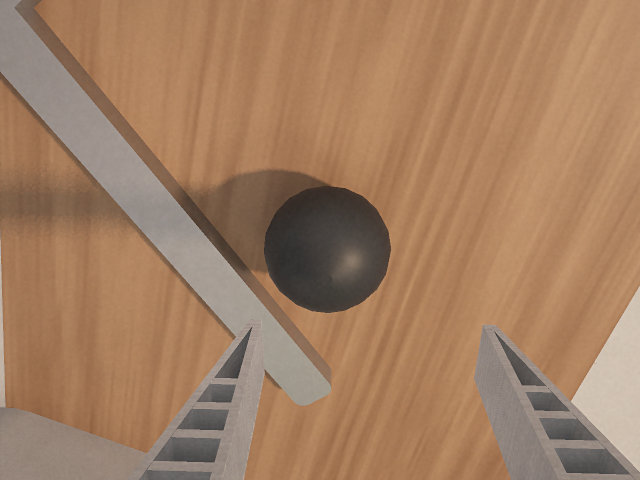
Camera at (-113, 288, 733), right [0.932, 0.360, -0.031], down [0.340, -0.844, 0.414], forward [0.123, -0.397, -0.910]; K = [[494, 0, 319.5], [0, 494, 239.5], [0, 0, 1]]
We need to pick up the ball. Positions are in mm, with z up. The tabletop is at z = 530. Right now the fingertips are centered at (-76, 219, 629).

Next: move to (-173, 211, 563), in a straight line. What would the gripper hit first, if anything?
Nothing

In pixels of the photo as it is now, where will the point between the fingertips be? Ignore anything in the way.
(101, 166)

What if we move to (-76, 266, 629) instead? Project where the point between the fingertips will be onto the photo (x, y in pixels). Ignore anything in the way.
(456, 186)

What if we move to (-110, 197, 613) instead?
(228, 335)

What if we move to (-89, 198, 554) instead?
(307, 265)

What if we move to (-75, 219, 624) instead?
(370, 338)

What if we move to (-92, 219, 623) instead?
(311, 314)

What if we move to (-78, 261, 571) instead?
(403, 142)
